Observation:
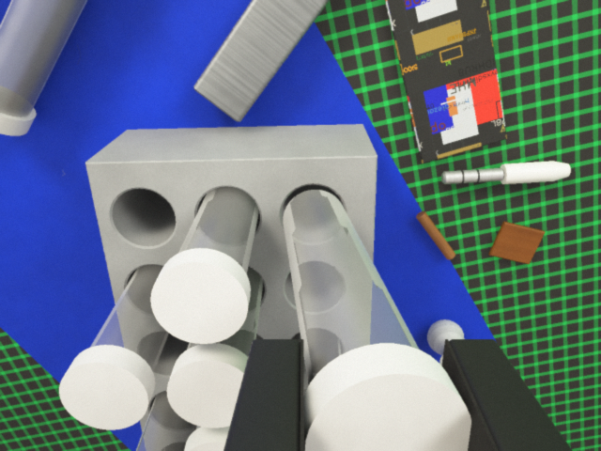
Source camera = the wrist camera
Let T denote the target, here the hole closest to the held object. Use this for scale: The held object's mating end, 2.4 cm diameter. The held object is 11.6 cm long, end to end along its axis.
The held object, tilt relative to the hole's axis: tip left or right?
Left
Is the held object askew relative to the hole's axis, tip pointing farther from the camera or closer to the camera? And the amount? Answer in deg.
4 degrees farther
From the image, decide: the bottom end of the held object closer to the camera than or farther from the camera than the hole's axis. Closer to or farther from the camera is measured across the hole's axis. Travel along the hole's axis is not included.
Closer
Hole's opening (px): [313, 215]
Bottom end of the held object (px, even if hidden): [314, 219]
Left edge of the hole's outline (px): [281, 217]
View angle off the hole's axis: 24 degrees
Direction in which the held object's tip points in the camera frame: [-0.09, -0.34, 0.94]
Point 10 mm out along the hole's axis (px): [313, 225]
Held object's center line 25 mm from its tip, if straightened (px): [315, 249]
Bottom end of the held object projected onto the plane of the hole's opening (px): [313, 205]
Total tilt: 7 degrees
